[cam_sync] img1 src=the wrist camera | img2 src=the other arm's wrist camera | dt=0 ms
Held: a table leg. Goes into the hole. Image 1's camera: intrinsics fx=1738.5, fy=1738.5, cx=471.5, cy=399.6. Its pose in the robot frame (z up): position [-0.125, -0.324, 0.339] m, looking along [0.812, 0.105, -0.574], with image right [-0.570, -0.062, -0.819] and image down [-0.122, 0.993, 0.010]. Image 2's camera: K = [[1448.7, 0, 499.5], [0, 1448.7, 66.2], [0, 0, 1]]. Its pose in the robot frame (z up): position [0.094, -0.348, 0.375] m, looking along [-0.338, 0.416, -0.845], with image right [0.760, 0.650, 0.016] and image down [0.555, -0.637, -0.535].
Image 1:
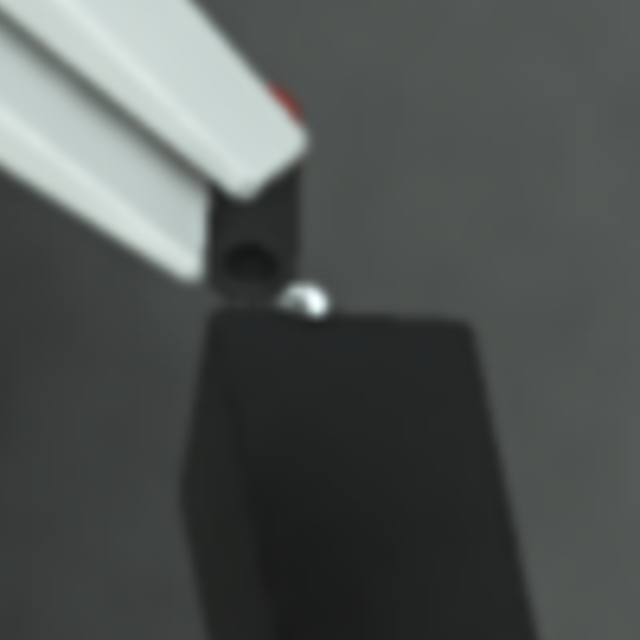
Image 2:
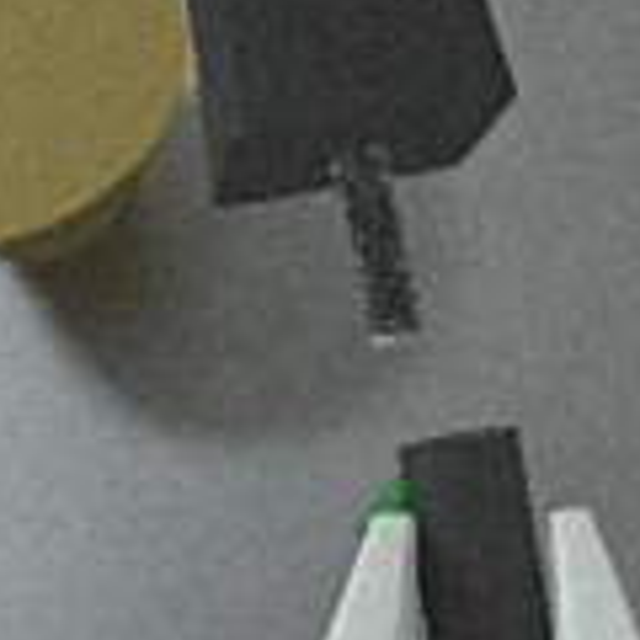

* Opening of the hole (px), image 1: (250, 267)
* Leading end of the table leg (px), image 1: (300, 305)
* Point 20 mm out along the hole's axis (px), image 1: (245, 375)
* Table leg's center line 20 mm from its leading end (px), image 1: (324, 418)
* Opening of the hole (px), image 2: (457, 437)
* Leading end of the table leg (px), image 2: (399, 341)
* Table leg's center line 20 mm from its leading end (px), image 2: (357, 150)
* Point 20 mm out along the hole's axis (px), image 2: (424, 229)
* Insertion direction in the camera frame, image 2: [0.17, 0.97, -0.16]
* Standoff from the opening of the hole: 9.7 mm
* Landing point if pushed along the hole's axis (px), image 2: (415, 440)
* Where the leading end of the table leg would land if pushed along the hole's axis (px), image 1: (301, 255)
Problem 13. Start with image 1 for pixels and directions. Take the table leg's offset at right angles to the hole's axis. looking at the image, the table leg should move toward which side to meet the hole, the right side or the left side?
the left side
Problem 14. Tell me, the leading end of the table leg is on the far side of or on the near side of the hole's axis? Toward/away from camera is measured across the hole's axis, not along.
Near side
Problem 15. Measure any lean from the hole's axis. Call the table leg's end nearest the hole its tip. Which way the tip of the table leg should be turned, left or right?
It should be turned to the right.
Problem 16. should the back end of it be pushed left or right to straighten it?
left
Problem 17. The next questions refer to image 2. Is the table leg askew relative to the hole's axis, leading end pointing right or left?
Right
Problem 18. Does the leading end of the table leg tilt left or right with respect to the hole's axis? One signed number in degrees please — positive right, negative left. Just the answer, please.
4
